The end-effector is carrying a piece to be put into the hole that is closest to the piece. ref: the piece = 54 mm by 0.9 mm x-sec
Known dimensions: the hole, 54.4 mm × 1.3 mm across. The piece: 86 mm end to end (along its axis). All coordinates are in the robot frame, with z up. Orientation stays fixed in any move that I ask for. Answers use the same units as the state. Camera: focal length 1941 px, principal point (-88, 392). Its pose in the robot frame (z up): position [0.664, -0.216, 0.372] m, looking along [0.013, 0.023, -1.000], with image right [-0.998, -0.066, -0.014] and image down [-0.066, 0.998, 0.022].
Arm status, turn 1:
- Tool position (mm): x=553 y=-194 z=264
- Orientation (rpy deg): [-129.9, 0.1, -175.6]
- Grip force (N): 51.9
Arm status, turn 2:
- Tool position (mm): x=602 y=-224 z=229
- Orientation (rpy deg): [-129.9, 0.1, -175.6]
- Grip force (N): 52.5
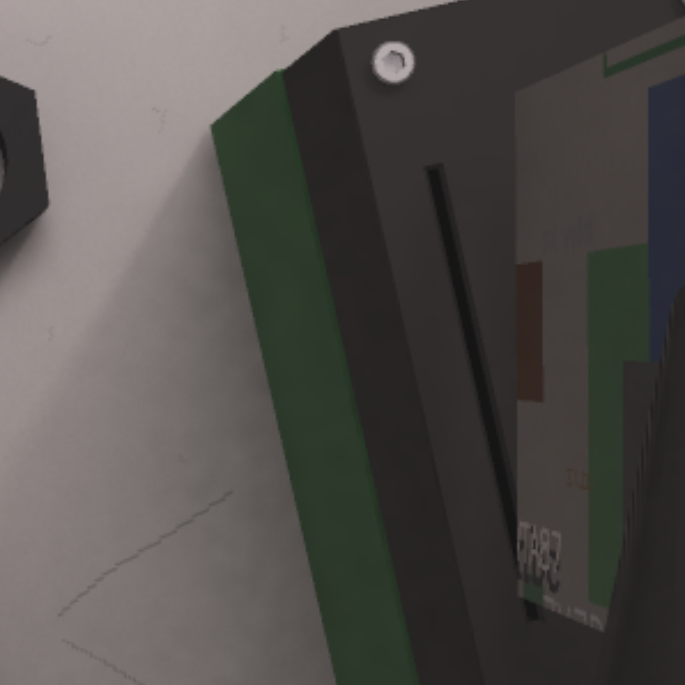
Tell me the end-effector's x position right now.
602 mm
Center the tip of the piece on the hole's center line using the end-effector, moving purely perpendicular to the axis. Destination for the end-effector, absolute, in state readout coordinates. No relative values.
x=600 y=-218 z=229
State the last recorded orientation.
[-129.9, 0.1, -175.6]
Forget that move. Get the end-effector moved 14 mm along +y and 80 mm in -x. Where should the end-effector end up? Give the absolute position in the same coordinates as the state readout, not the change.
x=522 y=-210 z=229
